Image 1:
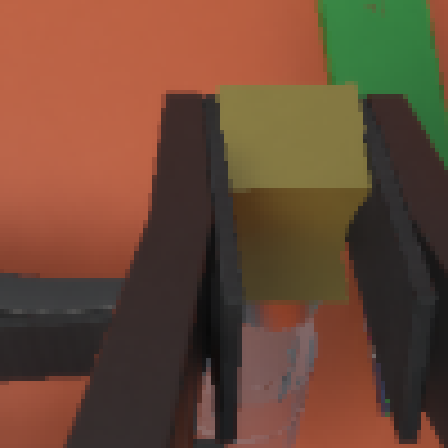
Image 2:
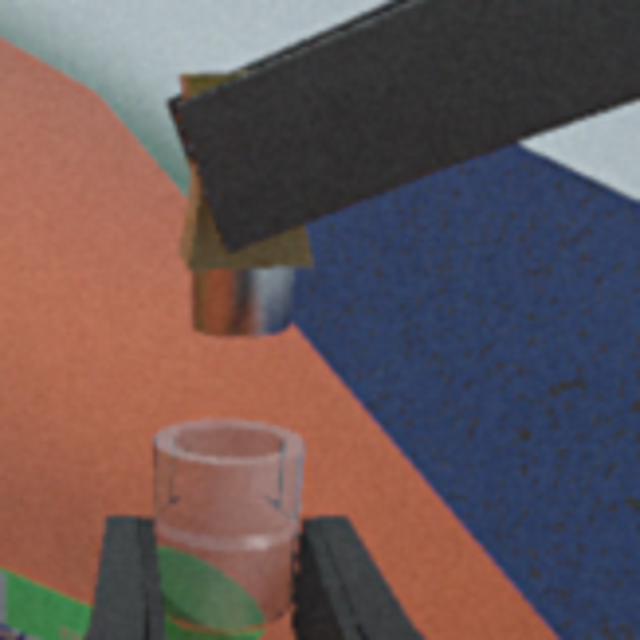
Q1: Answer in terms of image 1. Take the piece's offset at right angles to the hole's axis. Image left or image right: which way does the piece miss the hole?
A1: Image right
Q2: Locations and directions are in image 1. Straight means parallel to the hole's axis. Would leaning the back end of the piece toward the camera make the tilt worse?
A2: No
